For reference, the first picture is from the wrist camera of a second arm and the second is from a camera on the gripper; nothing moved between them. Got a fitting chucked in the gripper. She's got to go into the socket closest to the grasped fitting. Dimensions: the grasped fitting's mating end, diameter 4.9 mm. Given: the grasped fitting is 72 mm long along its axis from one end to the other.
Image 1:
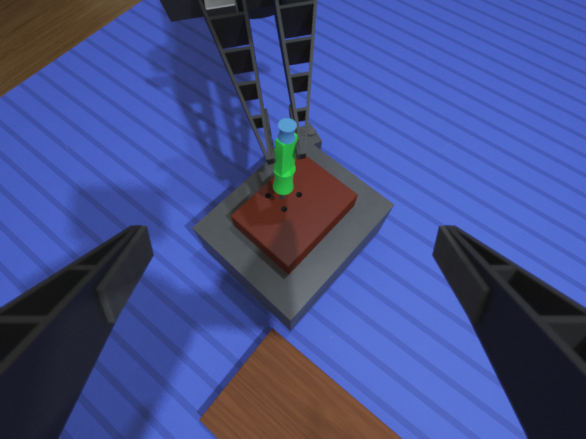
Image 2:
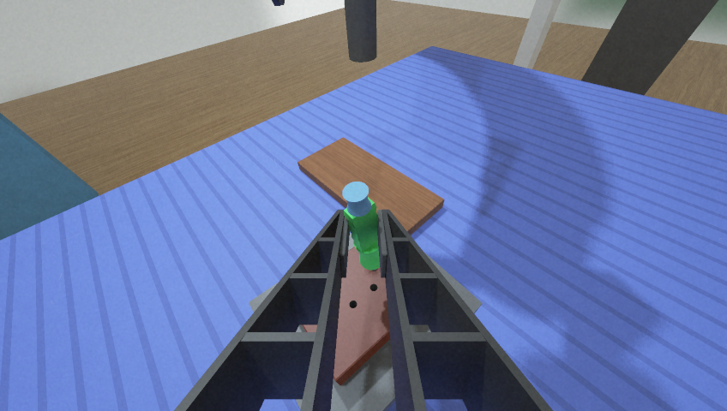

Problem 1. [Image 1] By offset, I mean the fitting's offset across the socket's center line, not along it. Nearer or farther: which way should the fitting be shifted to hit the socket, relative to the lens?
Farther
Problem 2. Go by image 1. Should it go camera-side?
No.
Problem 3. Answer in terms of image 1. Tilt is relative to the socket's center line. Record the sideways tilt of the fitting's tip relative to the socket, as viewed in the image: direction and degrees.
Left, 3.6°
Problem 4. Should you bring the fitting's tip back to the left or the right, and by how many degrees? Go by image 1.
The right, 3.6°
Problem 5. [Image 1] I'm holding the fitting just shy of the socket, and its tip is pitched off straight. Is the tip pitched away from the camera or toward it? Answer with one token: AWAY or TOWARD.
TOWARD
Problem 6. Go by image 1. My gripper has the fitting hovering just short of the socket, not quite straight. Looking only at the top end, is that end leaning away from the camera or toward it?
Away from the camera.
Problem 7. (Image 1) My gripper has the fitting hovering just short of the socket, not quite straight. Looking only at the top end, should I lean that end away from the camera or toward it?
Toward the camera.
